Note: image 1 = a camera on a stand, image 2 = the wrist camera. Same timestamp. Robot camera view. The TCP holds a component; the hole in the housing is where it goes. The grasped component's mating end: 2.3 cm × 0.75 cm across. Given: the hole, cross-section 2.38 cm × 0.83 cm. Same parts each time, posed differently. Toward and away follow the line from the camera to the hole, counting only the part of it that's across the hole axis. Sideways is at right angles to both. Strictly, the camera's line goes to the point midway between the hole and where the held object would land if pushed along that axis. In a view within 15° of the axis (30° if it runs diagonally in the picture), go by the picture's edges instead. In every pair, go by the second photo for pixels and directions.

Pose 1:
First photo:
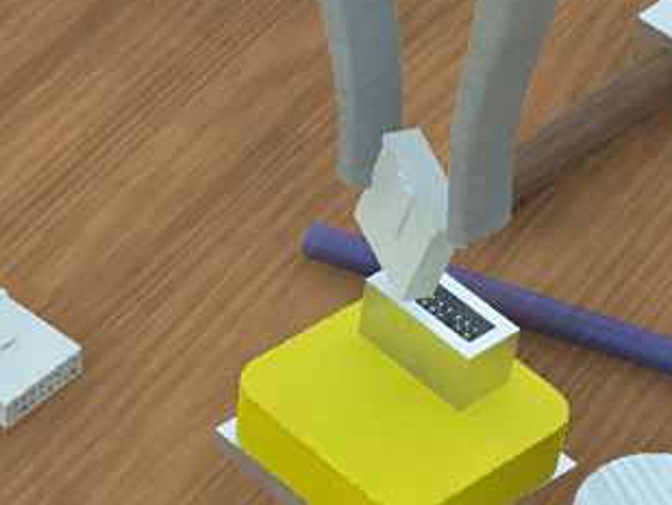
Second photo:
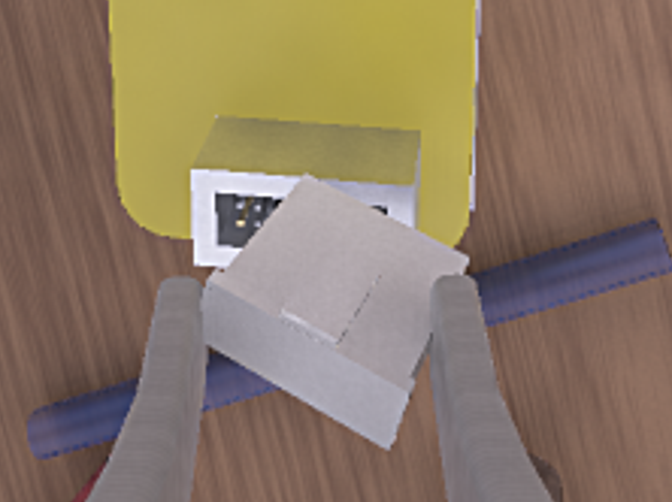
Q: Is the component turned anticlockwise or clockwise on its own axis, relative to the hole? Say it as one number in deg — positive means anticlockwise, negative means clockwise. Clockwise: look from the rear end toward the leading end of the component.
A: -16

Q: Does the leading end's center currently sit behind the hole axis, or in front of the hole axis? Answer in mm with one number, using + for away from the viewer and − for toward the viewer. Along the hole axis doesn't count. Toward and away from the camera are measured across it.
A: -6.8

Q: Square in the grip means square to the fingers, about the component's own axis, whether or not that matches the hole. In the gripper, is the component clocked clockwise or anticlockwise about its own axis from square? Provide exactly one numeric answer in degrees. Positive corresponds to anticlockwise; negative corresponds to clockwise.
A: -16

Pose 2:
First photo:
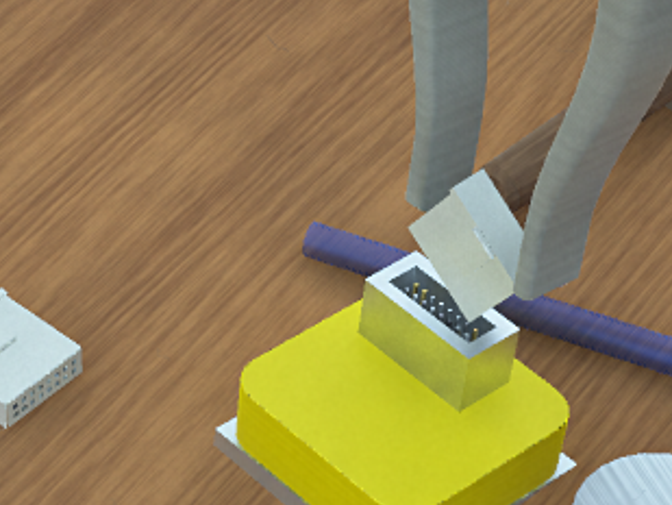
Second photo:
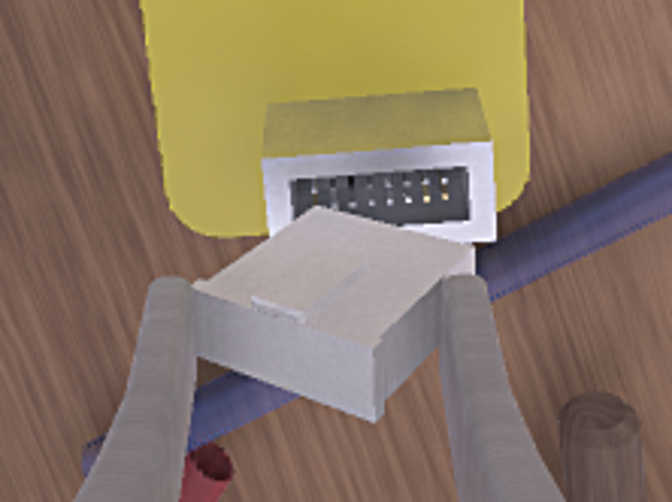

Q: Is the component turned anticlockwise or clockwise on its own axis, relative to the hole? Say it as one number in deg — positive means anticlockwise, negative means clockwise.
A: 0

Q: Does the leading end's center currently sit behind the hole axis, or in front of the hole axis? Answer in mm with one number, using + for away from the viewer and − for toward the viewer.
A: 2.3

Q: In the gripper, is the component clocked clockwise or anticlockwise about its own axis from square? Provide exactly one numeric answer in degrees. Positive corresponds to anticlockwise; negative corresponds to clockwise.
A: 2

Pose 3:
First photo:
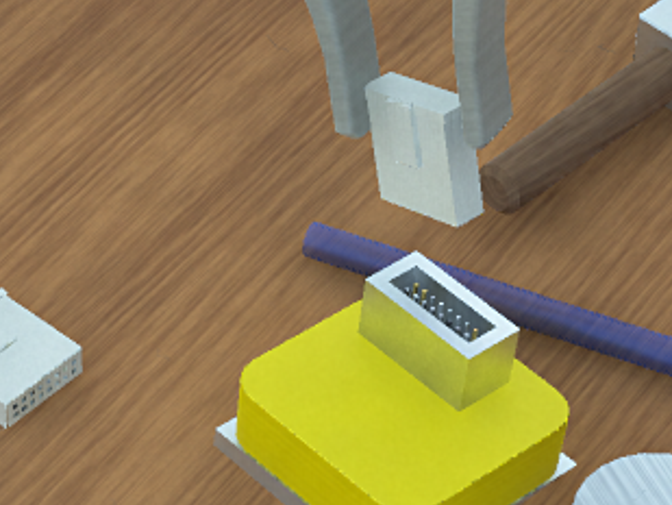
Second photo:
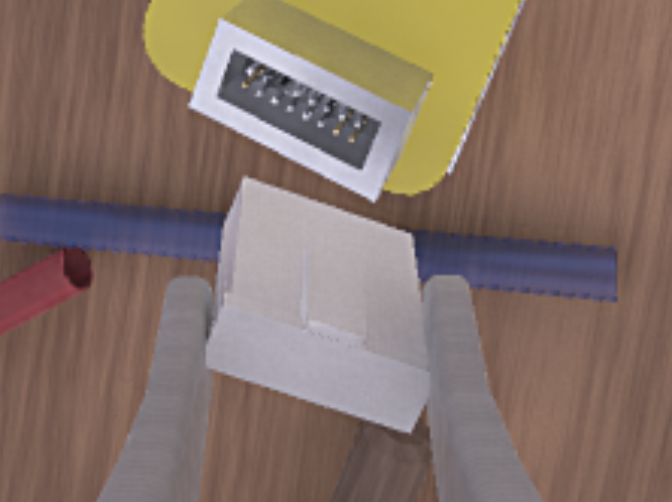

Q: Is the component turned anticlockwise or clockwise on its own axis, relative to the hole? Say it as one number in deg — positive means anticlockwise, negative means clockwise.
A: -2

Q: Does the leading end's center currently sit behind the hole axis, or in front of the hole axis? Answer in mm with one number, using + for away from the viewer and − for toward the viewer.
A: 2.3

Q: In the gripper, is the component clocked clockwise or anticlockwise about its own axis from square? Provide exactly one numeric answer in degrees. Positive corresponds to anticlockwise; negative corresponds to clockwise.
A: -22
